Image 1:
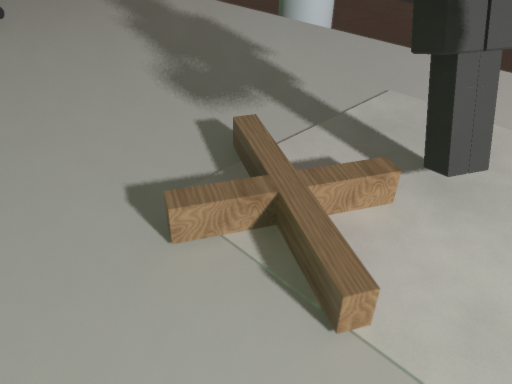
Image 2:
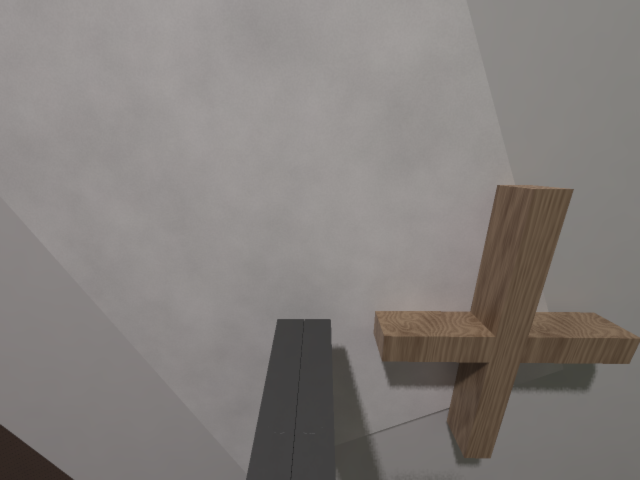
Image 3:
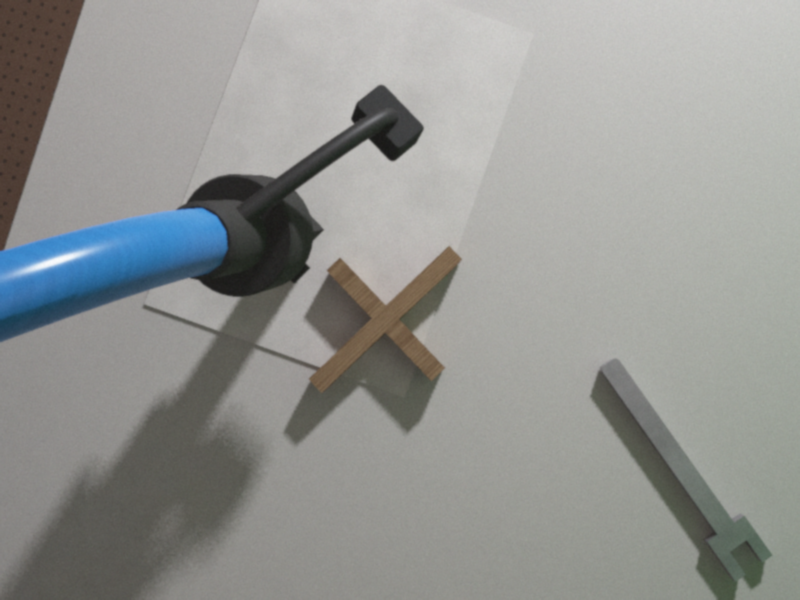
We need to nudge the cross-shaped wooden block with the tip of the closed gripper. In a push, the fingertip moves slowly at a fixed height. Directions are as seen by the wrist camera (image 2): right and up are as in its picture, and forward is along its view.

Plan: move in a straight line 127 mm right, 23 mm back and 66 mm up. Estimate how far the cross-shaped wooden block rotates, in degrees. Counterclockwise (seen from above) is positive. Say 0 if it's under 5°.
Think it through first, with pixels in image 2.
The push goes from (305, 330) to (579, 204).
In image 2, it goes mostly right.
The center of mass is at (493, 335). Projected to the push's height, it's at (497, 339).
The push's line passes above the center of mass.
Pushing right, above the center of mass, turns it clockwise.
Answer: -40
